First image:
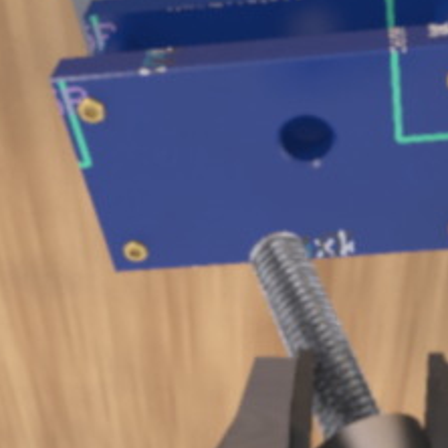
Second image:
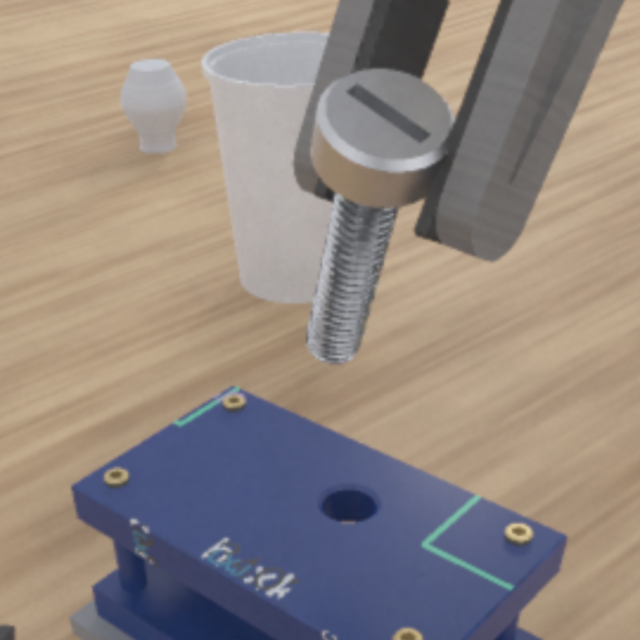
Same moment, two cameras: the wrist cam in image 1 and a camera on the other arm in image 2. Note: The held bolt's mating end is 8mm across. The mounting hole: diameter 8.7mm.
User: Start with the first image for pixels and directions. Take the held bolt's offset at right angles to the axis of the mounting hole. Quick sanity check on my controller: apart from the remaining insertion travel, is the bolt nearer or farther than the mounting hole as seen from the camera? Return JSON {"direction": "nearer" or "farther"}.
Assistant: {"direction": "farther"}

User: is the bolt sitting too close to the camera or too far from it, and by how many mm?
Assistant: too far from the camera, 1 mm

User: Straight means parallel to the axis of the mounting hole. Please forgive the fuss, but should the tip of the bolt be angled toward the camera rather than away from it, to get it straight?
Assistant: No

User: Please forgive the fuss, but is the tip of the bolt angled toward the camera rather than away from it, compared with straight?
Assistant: Yes

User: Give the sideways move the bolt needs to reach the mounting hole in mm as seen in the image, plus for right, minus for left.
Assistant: +3 mm

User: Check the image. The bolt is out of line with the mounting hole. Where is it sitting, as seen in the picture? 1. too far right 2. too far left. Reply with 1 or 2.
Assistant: 2
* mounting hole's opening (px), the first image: (306, 141)
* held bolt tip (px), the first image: (275, 250)
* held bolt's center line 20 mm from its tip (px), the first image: (324, 362)
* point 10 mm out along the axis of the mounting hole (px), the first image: (304, 176)
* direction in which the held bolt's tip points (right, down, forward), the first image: [-0.35, -0.74, 0.57]
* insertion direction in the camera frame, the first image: [0.02, -0.66, 0.75]
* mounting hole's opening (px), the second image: (349, 502)
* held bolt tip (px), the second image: (332, 343)
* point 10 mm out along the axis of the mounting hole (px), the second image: (350, 451)
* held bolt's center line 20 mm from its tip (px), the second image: (357, 242)
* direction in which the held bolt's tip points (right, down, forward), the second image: [-0.09, 0.42, 0.90]
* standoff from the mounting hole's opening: 28 mm
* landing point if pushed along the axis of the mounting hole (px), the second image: (330, 495)
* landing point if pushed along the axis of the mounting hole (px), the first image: (286, 145)

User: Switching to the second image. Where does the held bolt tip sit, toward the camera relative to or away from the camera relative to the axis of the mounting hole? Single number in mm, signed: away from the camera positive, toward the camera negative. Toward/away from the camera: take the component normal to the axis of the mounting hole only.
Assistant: +2

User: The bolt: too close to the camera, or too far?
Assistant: Too far
